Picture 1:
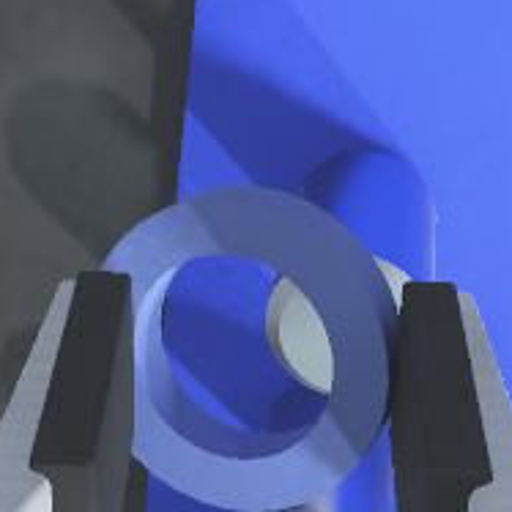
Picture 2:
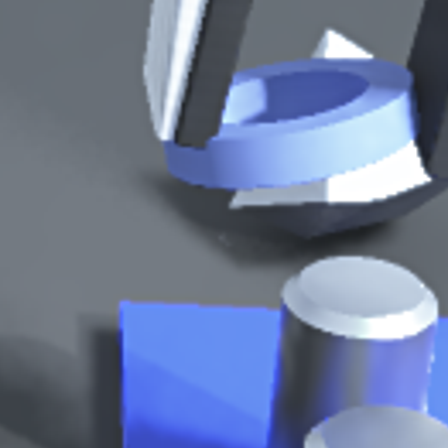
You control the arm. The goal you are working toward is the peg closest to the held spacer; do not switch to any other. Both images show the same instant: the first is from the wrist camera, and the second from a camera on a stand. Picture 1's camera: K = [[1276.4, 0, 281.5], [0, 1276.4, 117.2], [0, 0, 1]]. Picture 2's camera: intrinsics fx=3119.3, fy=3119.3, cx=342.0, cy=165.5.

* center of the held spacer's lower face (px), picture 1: [253, 336]
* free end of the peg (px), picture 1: [347, 335]
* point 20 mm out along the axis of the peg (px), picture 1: [333, 431]
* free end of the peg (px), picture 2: [362, 286]
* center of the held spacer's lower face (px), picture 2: [293, 146]
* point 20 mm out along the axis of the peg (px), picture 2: [378, 152]
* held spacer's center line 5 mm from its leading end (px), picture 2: [287, 110]
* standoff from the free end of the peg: 16.4 mm
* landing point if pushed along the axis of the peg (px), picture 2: [281, 254]
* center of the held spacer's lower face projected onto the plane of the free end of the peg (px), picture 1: [273, 265]
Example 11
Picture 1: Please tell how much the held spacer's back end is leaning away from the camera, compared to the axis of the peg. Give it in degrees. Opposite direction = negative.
-9
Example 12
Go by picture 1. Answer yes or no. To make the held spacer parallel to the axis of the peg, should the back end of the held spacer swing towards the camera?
no
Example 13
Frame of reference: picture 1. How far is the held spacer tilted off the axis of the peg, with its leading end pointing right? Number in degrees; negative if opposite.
14
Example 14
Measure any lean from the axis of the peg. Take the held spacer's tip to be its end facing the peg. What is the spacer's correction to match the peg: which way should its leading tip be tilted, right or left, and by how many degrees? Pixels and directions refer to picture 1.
Left, 14 degrees
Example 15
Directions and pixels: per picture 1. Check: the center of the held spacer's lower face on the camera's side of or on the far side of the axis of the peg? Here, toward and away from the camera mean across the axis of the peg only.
camera's side
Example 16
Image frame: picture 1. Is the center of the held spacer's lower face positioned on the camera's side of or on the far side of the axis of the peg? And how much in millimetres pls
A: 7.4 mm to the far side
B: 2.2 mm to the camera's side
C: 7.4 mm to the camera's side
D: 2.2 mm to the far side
C
